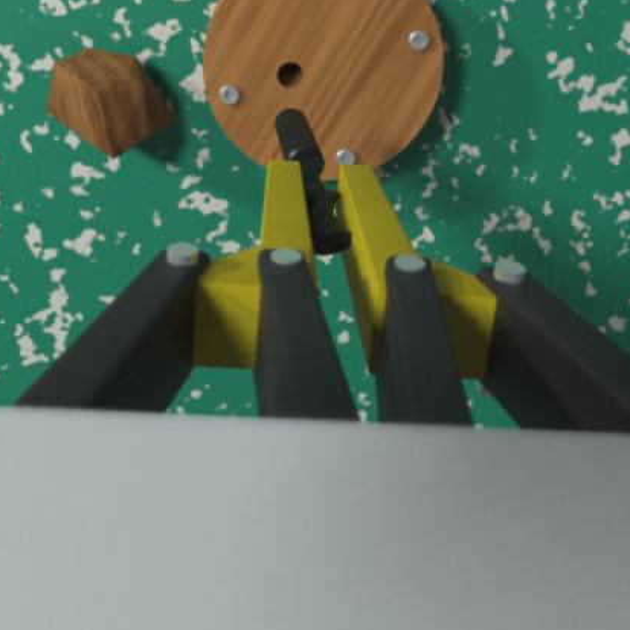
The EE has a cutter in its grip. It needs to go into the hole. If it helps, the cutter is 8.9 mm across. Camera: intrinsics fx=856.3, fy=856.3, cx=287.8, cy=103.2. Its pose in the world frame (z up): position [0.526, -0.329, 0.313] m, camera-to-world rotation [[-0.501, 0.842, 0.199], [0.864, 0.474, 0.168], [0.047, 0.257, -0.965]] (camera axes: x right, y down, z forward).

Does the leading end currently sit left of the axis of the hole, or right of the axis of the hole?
left

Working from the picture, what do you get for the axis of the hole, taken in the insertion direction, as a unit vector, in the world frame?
[0.00, 0.00, -1.00]

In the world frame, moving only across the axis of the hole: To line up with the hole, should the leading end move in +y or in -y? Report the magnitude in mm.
+y, 3.3 mm

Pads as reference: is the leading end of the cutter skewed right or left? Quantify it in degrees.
left, 3 deg

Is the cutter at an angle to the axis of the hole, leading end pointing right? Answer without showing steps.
no

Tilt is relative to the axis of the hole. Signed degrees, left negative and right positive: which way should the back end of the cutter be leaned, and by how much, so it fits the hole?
-2°

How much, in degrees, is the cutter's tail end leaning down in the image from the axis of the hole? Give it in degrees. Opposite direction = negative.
-1

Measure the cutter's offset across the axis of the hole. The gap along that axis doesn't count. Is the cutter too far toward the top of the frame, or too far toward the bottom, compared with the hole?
Too far toward the top

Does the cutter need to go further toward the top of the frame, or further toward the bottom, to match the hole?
Further toward the bottom

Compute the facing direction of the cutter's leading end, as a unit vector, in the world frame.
[0.04, -0.02, -1.00]

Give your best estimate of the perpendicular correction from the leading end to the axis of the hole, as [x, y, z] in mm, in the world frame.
[-0.4, 3.3, 0.0]

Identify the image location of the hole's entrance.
(290, 75)

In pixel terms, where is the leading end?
(290, 123)

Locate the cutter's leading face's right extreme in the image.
(303, 123)

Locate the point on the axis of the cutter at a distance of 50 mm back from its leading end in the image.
(311, 182)

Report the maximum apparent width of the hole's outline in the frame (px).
26 px

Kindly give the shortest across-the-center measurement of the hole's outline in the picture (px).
26 px

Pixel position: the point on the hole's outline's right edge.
(303, 74)

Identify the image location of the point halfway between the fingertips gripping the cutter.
(317, 193)

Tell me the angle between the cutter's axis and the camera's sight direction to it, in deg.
16 deg

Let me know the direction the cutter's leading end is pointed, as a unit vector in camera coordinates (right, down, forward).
[-0.09, -0.23, 0.97]

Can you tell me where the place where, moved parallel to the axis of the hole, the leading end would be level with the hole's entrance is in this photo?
(281, 71)
